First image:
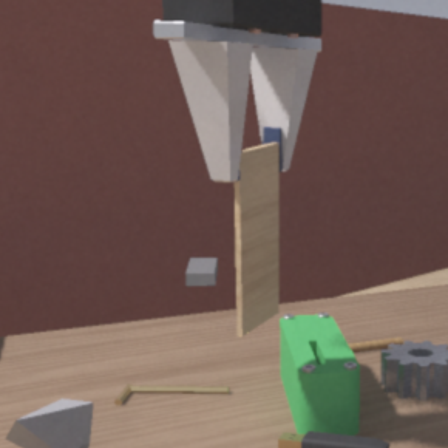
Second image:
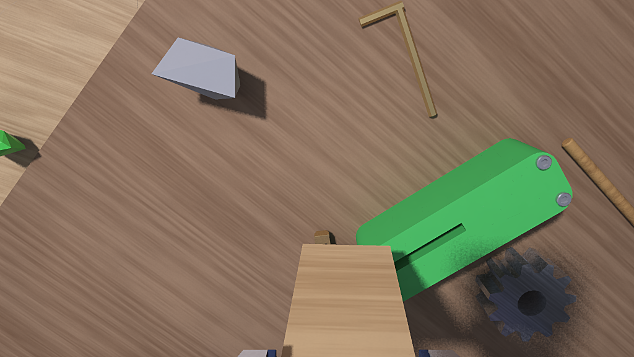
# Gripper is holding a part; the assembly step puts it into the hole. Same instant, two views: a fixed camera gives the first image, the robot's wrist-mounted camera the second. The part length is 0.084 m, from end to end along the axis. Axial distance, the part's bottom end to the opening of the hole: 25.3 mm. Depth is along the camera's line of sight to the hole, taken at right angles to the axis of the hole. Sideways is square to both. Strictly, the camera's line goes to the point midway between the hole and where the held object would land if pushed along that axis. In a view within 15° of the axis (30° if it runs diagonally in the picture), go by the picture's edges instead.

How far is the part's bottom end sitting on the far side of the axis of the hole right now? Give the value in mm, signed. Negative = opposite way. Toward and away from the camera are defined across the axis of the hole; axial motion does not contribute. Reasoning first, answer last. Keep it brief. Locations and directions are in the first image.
The first image: tip at [259, 324], hole at [317, 352]
The second image: tip at [346, 247], hole at [428, 247]
Let g be the gap along the axis, d the offset away from the first image's camera, and s the offset to the right in the first image
s ≈ -28.6 mm
In the first image it looks 13.5 mm out along the axis: 0.95 g + 0.33 d + 0.01 s = 13.5
In the second image it looks -29.0 mm across the axis (right is positive): 1.0 d - 0.07 s = -29.0
Solving: g = 25.3 mm, d = -31.0 mm
=> -31.0
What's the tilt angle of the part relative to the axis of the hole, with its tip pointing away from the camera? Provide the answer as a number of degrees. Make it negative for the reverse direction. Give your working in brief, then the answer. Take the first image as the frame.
If it were straight, the part would be seen about 73° from end-on
It's seen about 69° from end-on
Its tail end leans 73 - 69 = 4° toward the camera, so its tip points away from the camera
=> 4
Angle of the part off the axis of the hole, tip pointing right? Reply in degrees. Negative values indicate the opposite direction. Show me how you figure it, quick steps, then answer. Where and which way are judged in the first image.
Tip at [259, 324]
50 mm back along its center line: [258, 221]
If it were straight, that would be at [257, 220]
The difference has a component of 1.0 px right
At about 2.22 px/mm, that's 1.0 / 2.22 = 0.5 mm
Its tail end leans asin(0.5 / 50) = 1° that way, so its tip points left
=> -1
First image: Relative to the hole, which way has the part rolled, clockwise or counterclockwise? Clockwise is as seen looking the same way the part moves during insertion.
clockwise
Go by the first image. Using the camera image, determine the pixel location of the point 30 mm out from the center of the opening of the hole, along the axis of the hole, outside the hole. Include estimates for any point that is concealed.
[317, 297]
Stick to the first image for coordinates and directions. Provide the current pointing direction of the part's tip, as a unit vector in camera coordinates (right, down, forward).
[-0.05, 0.95, 0.32]
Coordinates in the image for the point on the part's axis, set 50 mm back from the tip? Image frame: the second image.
[347, 321]
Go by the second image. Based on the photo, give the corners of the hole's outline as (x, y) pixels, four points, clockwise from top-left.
[391, 263], [461, 222], [466, 230], [396, 271]
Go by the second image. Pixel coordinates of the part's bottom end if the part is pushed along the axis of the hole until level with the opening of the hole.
[342, 224]
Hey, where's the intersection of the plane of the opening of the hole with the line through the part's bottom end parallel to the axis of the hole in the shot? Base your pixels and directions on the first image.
[259, 374]
